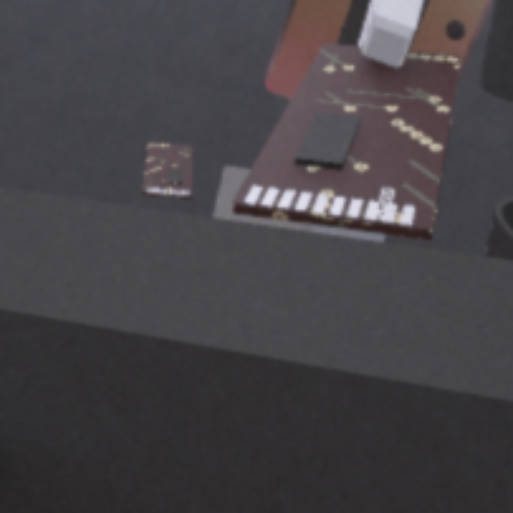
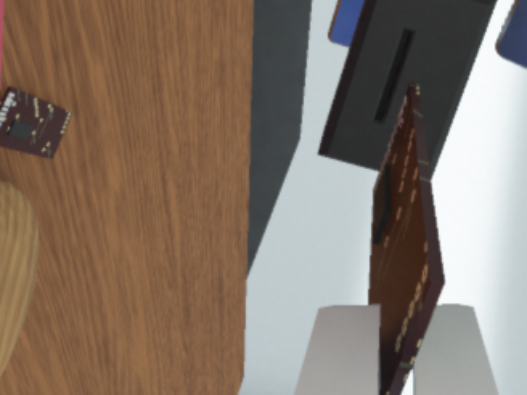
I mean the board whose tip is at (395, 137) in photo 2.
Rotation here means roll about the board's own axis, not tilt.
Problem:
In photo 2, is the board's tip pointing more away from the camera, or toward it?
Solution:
Away
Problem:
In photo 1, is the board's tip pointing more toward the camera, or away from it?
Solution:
Toward
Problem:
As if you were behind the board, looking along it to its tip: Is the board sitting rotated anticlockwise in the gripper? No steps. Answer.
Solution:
No
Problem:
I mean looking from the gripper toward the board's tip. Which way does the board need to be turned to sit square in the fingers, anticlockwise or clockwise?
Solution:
Anticlockwise
